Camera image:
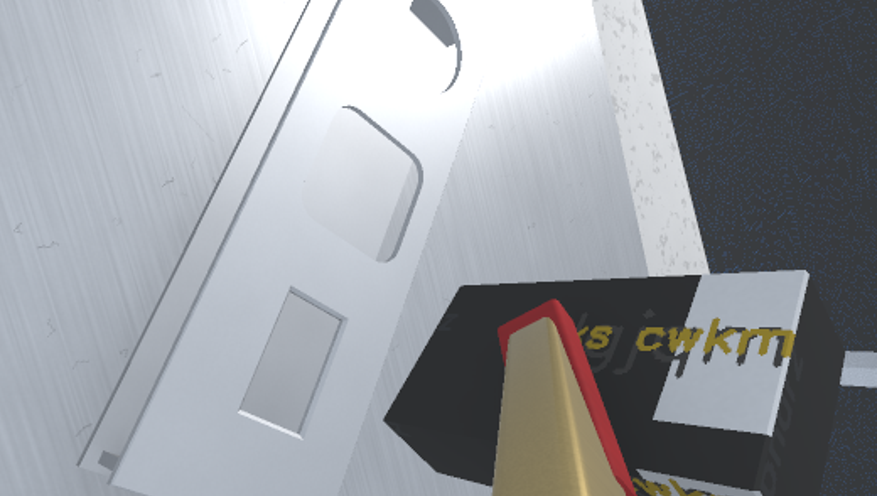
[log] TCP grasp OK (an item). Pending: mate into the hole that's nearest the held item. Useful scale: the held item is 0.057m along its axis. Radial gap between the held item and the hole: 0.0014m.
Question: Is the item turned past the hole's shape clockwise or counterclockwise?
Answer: clockwise
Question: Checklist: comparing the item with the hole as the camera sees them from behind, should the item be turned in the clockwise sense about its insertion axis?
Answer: No
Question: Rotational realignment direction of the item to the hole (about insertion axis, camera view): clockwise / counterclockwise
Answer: counterclockwise
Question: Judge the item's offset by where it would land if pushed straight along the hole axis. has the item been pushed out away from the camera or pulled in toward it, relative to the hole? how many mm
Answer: pulled in toward the camera, 7 mm
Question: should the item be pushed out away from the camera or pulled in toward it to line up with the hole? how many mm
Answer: pushed out away from the camera, 7 mm
